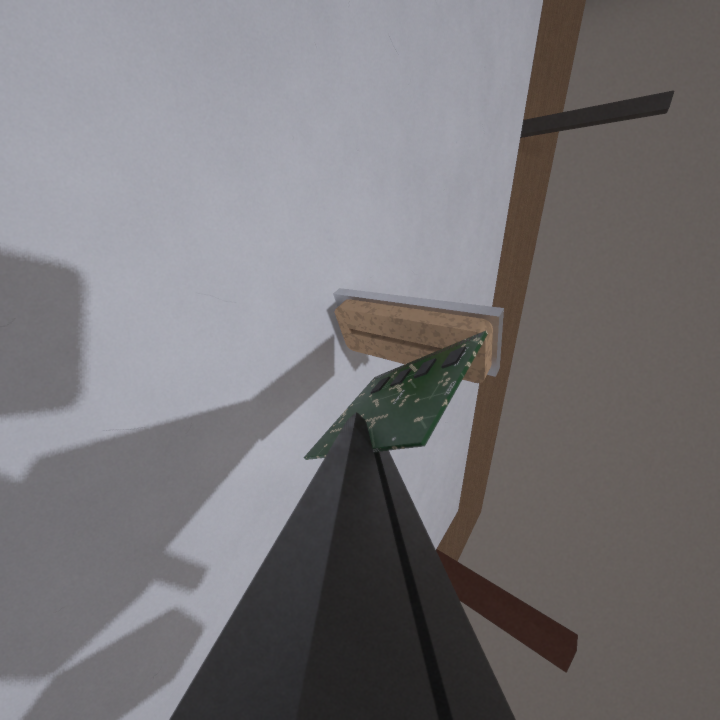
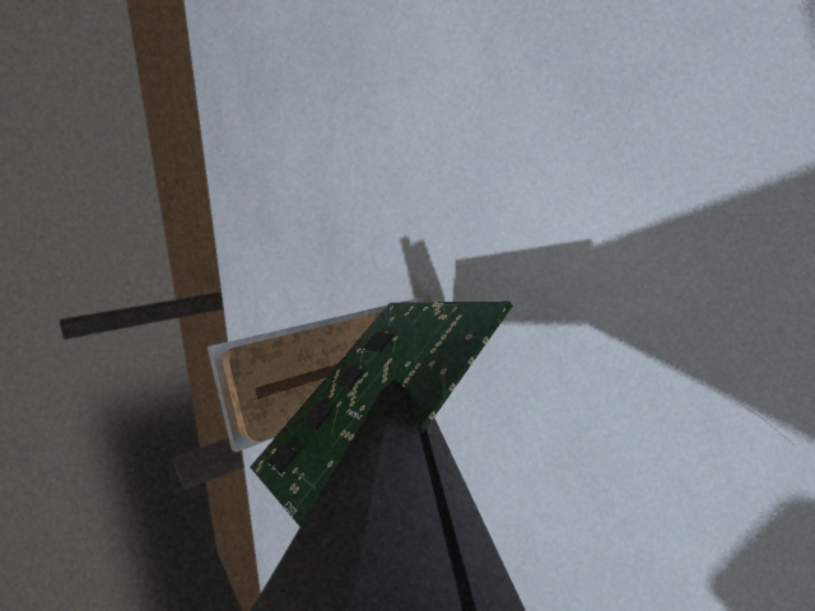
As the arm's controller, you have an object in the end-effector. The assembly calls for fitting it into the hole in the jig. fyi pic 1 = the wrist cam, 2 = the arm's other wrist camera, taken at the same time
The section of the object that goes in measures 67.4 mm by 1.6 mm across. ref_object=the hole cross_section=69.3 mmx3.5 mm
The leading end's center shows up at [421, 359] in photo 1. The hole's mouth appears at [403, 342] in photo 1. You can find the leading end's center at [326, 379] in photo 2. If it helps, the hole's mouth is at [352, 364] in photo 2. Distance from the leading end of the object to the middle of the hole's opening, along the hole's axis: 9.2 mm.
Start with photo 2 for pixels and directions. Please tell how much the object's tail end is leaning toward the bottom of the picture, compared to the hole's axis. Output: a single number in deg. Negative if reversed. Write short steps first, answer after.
Leading end at [326, 379]
50 mm back along its center line: [412, 408]
If it were straight, that would be at [415, 377]
The difference has a component of 30.7 px toward the bottom of the picture
At about 4.43 px/mm, that's 30.7 / 4.43 = 6.9 mm
Its tail end leans asin(6.9 / 50) = 8° that way, so its leading end points toward the top of the picture
Answer: 8
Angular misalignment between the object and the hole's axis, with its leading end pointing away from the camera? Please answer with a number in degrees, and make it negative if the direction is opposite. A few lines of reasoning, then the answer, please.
If it were straight, the object would be seen about 24° from end-on
It's seen about 24° from end-on
Its tail end leans 24 - 24 = 0°
Answer: 0
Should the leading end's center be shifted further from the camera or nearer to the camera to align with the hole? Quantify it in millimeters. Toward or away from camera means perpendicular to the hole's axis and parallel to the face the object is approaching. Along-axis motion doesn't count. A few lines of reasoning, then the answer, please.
Photo 2: leading end at [326, 379], hole at [352, 364]
Photo 1: leading end at [421, 359], hole at [403, 342]
Let g be the gap along the axis, d the offset away from photo 2's camera, and s the offset downward in photo 2
s ≈ 4.6 mm
In photo 2 it looks -8.5 mm out along the axis: 0.45 g + 0.89 d - 0.03 s = -8.5
In photo 1 it looks 0.9 mm out along the axis: 0.77 g + 0.25 d - 0.58 s = 0.9
Solving: g = 9.2 mm, d = -14.0 mm
Answer: 14.0 mm further
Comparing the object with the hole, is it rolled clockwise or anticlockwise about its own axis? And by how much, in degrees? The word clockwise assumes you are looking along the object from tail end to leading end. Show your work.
Across its leading end, its midline runs from [254, 464] to [388, 306]
Matched to the hole, that would run from [221, 411] to [410, 353]
So it's rolled about 34° anticlockwise
Answer: 34° anticlockwise
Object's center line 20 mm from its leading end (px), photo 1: [401, 385]
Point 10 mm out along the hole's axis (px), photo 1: [393, 355]
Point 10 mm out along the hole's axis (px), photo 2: [366, 363]
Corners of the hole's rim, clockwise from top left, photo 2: [254, 388], [427, 336], [430, 345], [257, 399]
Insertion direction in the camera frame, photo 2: [-0.55, 0.14, 0.82]
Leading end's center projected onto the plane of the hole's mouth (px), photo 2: [315, 379]
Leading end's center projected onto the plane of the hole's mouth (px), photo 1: [429, 346]
